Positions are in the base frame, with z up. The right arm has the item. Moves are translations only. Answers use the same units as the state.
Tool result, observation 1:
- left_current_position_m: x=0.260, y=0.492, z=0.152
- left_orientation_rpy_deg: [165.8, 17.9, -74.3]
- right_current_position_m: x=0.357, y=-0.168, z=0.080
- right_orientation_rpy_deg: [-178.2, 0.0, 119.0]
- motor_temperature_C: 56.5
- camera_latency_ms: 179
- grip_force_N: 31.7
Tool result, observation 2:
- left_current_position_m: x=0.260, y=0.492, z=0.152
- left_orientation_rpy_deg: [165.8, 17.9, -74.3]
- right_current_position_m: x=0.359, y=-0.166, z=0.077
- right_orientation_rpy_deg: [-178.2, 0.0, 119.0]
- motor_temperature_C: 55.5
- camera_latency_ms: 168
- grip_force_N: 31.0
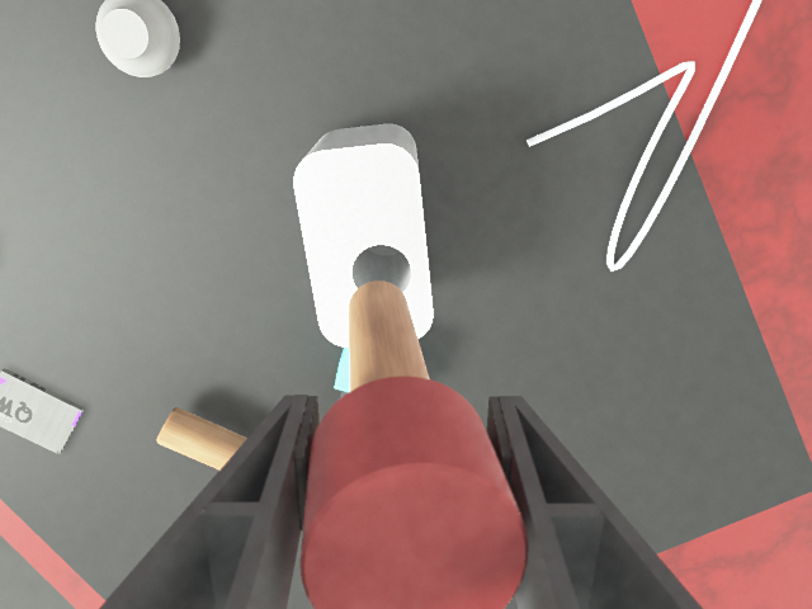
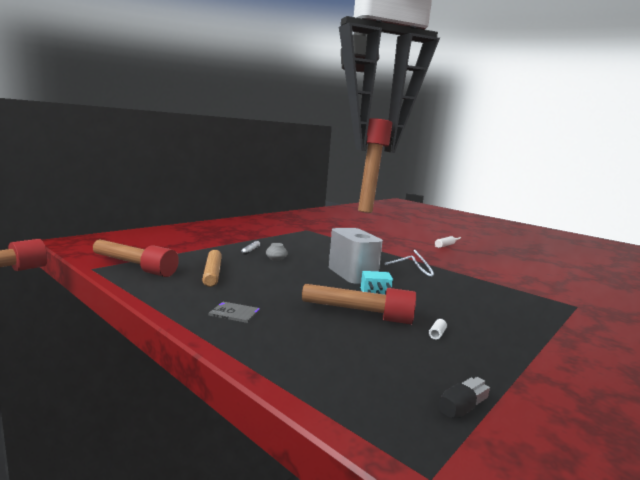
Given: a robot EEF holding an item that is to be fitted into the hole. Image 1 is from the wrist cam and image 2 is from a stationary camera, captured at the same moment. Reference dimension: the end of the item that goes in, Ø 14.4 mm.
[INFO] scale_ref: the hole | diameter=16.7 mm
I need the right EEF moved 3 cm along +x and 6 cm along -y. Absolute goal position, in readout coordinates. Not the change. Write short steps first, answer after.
Now at x=0.359, y=-0.166, z=0.077
Move by x=0.030, y=-0.060, z=0.000
x: 0.359 + 0.030 = 0.389
y: -0.166 - 0.060 = -0.226
z: 0.077 + 0.000 = 0.077
So: x=0.389, y=-0.226, z=0.077
